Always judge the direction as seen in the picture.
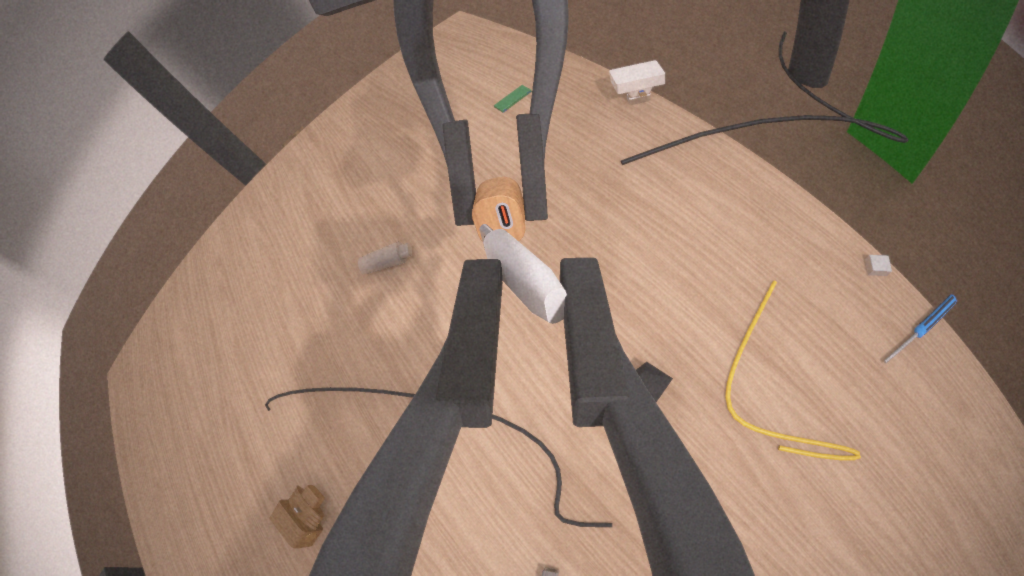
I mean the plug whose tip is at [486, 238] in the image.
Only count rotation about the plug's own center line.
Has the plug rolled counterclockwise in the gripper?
Yes
